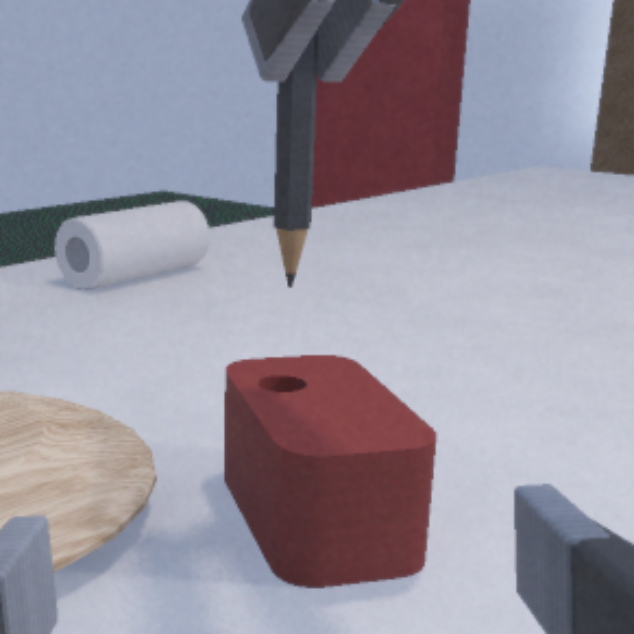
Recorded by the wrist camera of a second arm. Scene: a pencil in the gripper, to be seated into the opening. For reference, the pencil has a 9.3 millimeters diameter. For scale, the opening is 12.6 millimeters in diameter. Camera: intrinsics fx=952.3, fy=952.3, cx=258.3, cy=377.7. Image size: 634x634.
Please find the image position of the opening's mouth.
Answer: [282, 383]

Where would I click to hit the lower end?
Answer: [290, 287]

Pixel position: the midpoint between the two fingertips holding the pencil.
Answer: [291, 50]

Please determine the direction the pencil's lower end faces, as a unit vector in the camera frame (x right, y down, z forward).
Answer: [-0.02, 0.94, 0.33]

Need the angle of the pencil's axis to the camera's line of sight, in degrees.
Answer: 76°

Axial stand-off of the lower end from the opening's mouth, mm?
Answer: 25.2 mm

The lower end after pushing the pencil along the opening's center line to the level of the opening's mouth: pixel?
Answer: [286, 383]

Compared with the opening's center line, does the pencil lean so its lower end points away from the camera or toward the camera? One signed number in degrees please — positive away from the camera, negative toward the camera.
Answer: 0

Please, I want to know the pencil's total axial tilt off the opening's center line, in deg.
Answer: 0°
